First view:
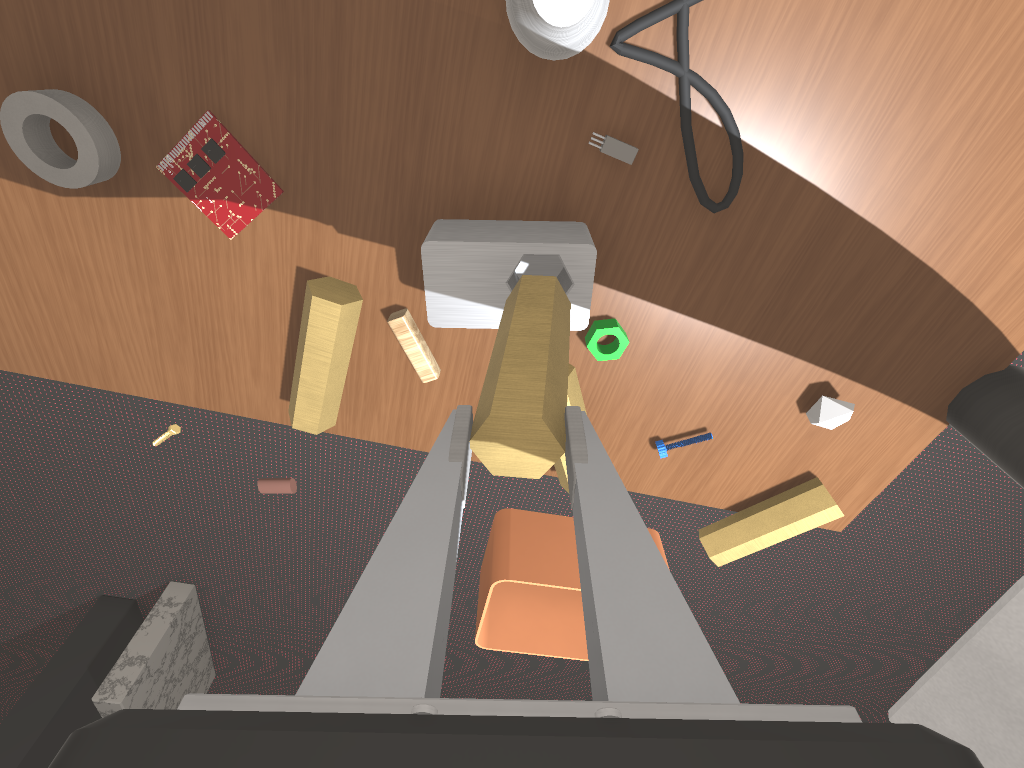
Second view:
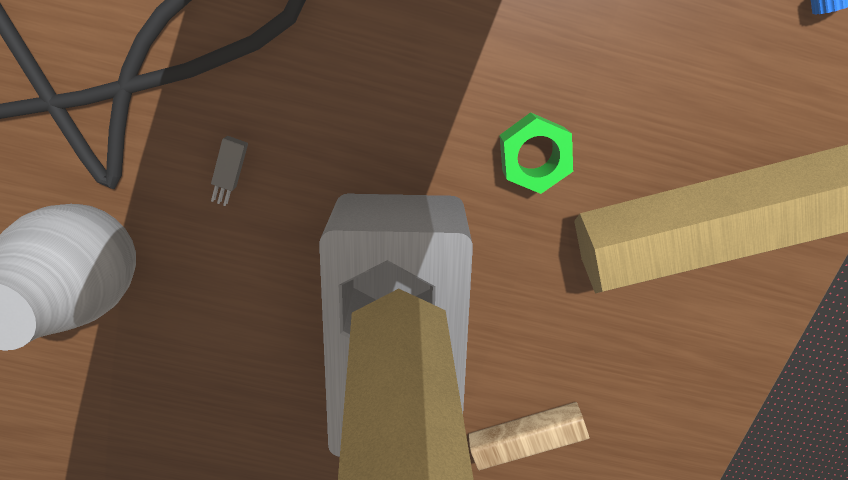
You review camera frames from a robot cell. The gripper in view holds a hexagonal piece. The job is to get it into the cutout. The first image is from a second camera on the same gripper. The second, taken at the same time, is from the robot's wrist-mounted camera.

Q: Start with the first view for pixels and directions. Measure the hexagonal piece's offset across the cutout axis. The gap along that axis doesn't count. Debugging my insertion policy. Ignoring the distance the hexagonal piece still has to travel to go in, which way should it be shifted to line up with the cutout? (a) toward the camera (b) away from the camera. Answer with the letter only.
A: a
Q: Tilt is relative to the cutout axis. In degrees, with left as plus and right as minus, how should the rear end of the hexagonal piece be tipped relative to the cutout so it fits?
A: -6°
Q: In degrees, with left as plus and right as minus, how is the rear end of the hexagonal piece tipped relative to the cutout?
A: +6°
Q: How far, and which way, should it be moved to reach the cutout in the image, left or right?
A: 1.7 mm right
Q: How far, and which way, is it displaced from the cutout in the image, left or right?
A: 1.7 mm left
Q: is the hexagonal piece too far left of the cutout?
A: yes
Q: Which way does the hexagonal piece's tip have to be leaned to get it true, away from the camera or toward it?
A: Away
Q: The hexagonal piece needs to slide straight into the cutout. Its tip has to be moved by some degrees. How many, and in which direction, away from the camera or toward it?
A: 3 degrees, away from the camera.
